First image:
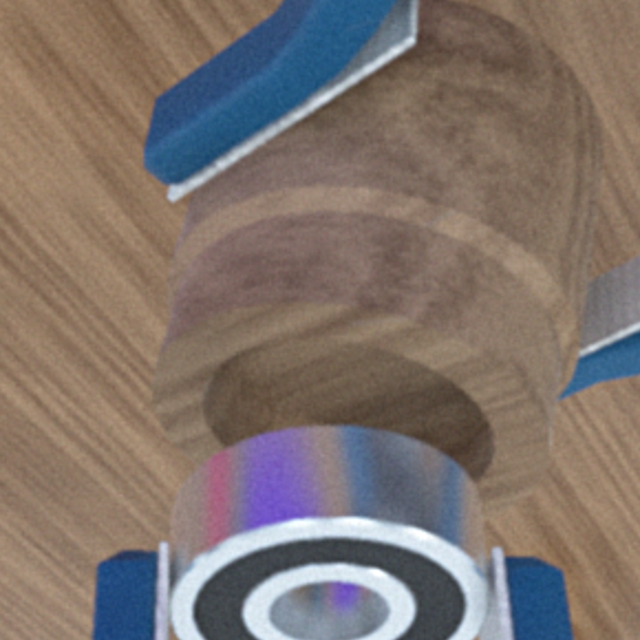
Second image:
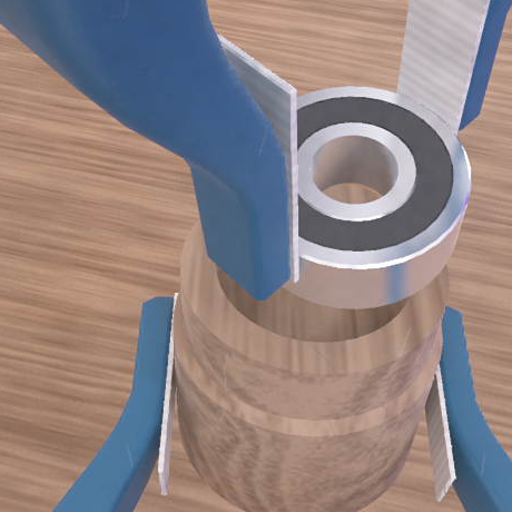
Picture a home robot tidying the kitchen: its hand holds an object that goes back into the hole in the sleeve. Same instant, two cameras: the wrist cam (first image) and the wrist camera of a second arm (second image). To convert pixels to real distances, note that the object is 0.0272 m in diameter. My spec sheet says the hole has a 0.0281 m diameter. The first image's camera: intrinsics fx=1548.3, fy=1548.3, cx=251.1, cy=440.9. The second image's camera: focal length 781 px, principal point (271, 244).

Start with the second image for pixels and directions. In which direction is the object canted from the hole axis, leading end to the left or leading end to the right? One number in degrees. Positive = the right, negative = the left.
+3
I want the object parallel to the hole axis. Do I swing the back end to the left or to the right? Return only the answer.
right
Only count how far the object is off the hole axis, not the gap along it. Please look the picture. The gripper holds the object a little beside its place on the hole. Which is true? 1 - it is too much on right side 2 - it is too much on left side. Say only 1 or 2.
1
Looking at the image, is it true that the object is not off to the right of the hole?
No
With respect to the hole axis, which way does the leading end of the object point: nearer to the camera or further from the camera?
further
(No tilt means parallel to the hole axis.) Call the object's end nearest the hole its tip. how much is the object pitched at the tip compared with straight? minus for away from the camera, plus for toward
-13°
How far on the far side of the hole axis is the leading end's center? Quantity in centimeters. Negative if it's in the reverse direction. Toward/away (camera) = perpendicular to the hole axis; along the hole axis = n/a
-0.30
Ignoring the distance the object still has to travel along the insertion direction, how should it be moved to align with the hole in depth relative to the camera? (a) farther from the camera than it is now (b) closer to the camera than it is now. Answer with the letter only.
a
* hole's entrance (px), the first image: (346, 430)
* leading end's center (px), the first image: (325, 521)
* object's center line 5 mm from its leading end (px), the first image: (327, 568)
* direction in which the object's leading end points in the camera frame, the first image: [0.00, -0.79, 0.61]
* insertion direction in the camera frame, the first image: [0.21, -0.82, 0.53]
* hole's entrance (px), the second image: (314, 264)
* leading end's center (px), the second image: (350, 215)
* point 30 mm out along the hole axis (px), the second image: (338, 84)
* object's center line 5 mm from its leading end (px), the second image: (352, 191)
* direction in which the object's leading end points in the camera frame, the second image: [0.04, 0.54, 0.84]
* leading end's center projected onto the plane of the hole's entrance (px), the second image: (339, 283)
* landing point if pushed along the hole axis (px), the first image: (351, 402)
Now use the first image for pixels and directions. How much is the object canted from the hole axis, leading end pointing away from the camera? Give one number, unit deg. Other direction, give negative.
+6
